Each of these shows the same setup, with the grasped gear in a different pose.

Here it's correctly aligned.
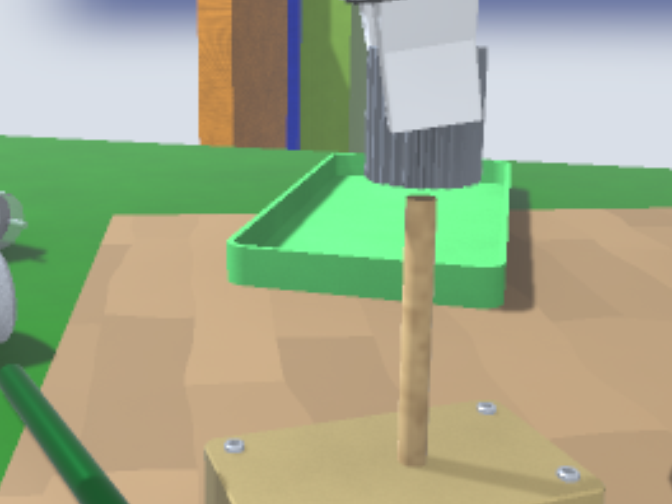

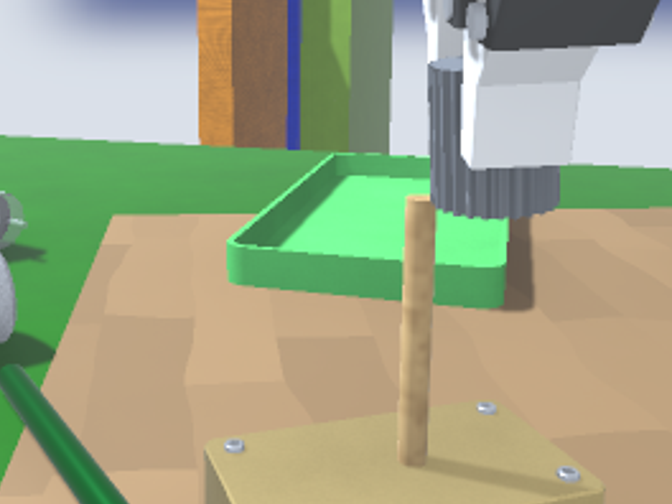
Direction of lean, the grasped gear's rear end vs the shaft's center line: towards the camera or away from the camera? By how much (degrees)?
towards, 4 degrees
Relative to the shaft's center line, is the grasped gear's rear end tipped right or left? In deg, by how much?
left, 3 degrees

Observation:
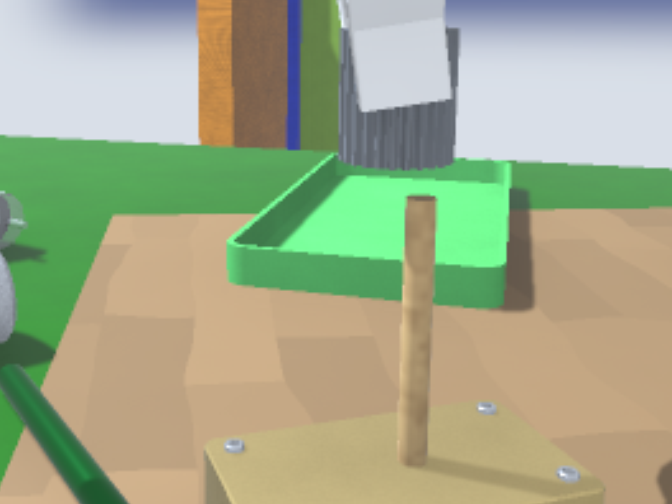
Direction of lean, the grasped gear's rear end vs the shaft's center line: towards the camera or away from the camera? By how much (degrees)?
0 degrees
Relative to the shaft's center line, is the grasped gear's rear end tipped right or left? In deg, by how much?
0 degrees

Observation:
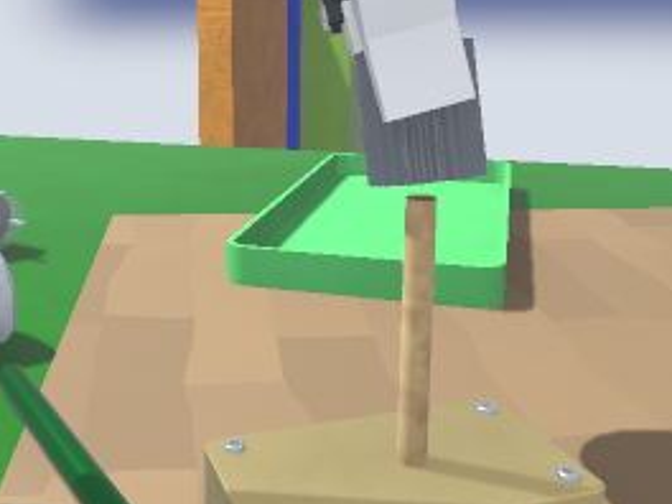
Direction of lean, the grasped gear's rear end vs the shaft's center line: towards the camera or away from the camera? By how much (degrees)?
away, 8 degrees
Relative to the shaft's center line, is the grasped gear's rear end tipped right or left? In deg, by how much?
left, 8 degrees

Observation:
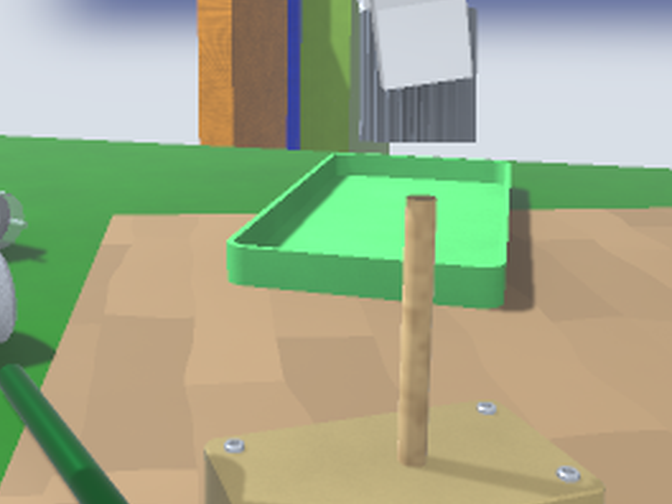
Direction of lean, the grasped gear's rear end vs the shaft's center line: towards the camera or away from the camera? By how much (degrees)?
away, 8 degrees
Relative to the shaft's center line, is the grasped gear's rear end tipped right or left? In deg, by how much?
left, 1 degree

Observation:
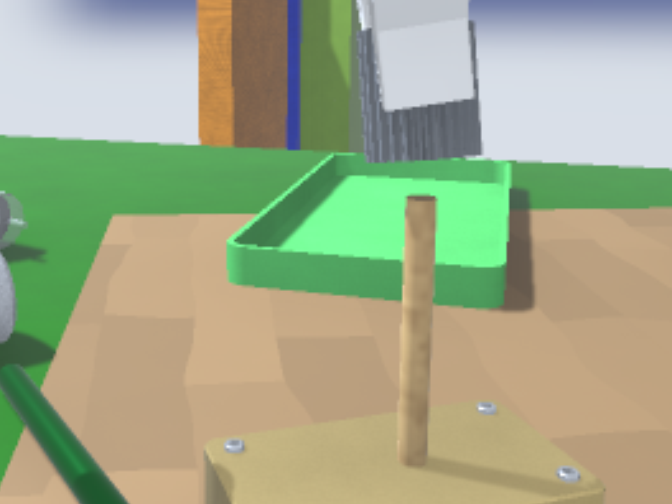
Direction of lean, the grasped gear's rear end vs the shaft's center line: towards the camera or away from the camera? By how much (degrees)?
away, 8 degrees
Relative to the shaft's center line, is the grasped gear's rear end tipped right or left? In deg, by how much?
left, 6 degrees

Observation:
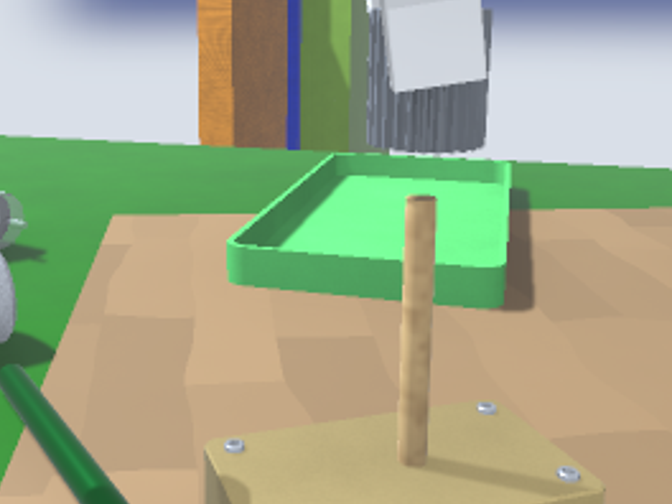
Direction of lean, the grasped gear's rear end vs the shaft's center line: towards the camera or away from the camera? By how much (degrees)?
towards, 1 degree
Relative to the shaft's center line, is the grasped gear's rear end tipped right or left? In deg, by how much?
0 degrees
